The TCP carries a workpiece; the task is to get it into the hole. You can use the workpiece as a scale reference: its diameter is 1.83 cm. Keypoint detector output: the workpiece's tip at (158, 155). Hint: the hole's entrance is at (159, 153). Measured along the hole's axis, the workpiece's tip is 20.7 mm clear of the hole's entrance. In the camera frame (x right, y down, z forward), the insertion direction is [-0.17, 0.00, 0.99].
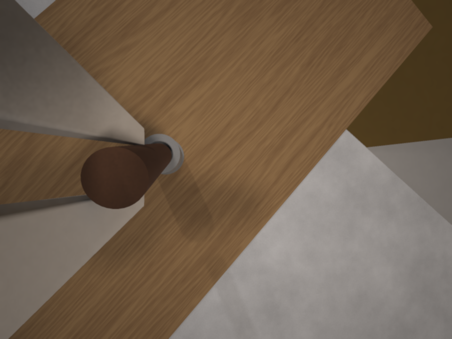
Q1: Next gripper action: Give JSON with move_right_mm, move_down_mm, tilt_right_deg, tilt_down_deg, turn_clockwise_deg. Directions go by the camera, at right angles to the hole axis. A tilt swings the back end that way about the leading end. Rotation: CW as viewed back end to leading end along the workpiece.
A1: {"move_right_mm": -2.1, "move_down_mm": -2.7, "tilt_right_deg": -1, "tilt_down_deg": -7, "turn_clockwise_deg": 0}
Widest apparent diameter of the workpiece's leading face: 26 px
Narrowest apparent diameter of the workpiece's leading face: 25 px
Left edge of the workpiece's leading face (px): (145, 155)
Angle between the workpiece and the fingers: 28.2°
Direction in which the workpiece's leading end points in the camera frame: [-0.19, -0.12, 0.98]
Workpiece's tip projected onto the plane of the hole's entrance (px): (162, 157)
